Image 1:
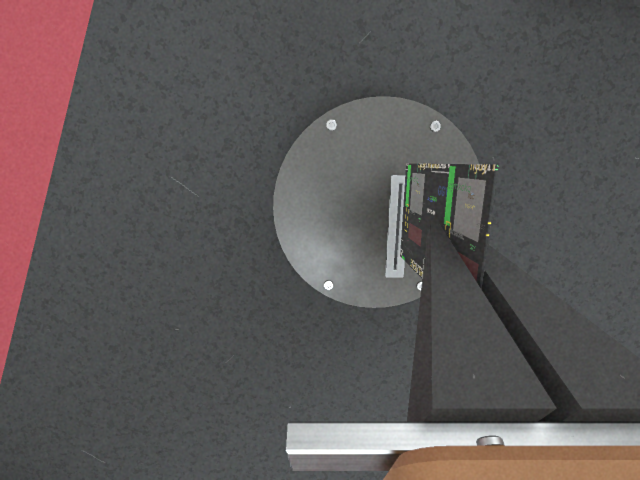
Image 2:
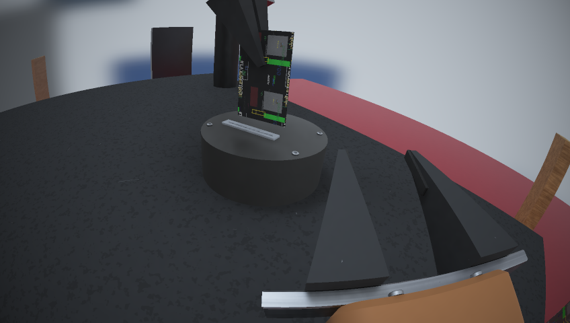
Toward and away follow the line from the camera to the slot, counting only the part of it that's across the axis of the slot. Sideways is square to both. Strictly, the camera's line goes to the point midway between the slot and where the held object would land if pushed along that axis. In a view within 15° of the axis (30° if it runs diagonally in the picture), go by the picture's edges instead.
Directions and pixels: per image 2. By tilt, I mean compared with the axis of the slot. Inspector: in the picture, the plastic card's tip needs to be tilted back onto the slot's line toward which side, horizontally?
Left
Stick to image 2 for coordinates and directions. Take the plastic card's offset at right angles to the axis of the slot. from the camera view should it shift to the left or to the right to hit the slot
to the left
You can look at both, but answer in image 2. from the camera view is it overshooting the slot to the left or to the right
to the right
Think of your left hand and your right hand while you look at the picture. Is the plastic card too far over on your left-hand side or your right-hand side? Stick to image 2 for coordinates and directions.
It's too far over on the right-hand side.
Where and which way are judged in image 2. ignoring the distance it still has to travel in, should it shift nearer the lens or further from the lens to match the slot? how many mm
further from the lens, 6.2 mm
